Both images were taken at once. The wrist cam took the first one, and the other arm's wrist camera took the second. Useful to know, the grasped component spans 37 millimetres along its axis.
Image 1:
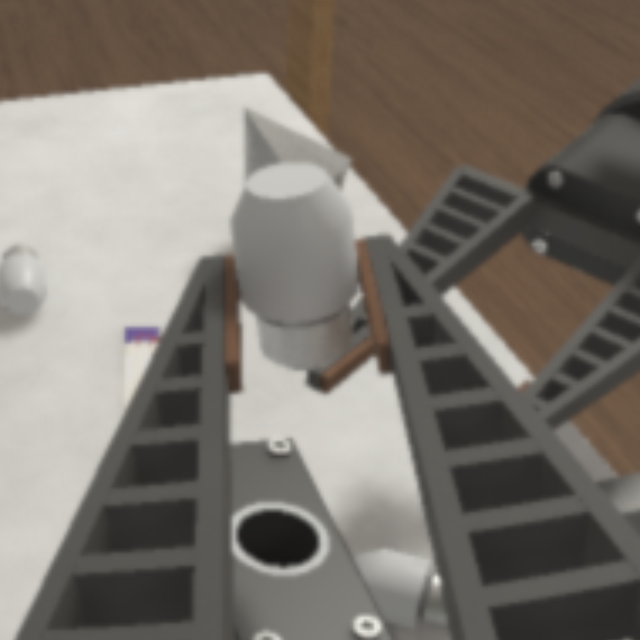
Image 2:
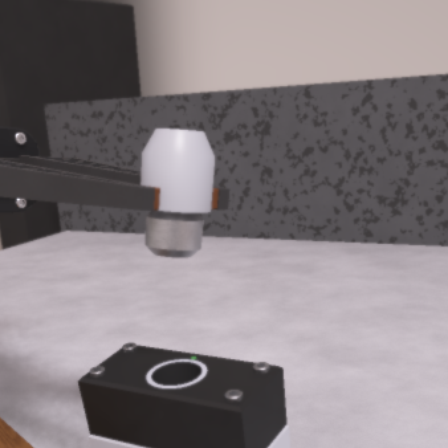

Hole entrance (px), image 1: (278, 537)
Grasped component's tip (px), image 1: (307, 351)
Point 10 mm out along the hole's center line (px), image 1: (285, 504)
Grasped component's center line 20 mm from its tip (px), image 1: (296, 262)
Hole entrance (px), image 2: (176, 373)
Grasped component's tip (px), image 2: (172, 254)
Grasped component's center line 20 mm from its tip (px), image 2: (176, 188)
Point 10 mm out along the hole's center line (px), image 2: (172, 347)
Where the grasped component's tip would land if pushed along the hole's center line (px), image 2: (190, 377)
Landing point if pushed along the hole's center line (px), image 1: (274, 516)
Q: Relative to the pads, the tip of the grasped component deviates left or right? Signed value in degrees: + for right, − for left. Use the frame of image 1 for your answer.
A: 0.0
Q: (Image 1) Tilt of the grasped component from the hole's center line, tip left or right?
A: Right
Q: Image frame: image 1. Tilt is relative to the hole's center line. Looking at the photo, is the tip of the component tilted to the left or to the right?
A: To the right.
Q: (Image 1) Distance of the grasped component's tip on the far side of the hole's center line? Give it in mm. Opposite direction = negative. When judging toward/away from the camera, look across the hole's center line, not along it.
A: 6.3
